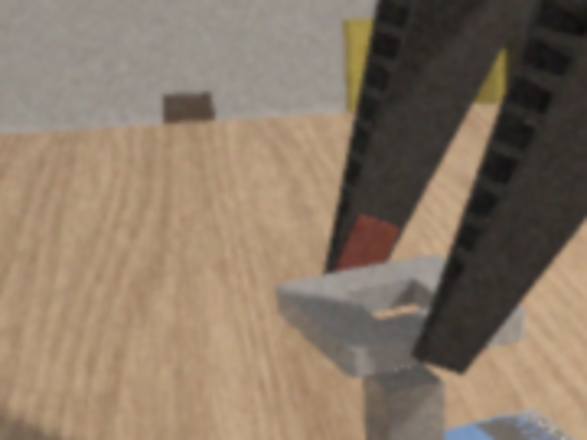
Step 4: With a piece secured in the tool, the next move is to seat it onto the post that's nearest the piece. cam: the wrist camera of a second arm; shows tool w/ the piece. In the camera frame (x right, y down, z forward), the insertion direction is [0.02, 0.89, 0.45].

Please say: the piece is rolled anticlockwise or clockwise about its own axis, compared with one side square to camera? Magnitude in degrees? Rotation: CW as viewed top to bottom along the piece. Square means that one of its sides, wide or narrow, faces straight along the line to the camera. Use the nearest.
26° anticlockwise
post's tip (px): (402, 368)
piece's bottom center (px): (397, 324)
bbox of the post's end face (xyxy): [372, 355, 433, 381]
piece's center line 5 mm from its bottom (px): (397, 305)
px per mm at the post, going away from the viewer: 1.7
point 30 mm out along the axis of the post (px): (400, 254)
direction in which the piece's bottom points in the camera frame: [0.02, 0.89, 0.45]
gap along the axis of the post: 11.6 mm
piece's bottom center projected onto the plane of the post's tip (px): (398, 367)
